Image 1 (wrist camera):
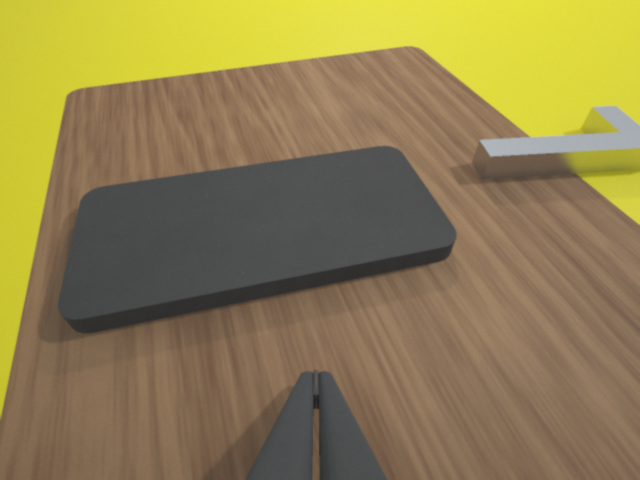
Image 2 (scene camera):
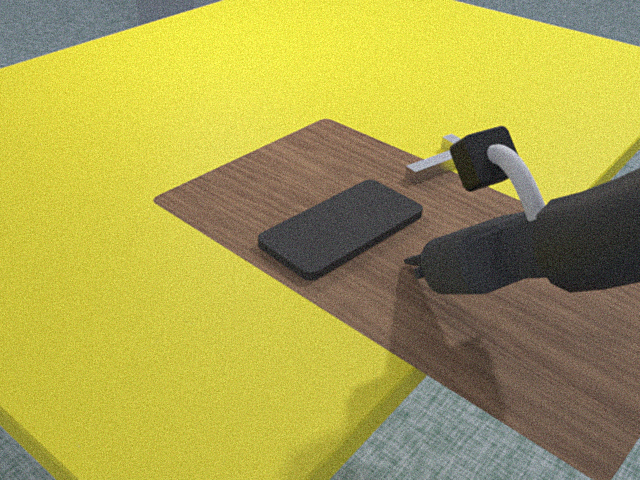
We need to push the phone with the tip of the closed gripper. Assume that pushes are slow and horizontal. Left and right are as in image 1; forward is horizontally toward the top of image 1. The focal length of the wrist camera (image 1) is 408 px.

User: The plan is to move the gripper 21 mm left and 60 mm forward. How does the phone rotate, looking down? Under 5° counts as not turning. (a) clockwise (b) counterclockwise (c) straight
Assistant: c
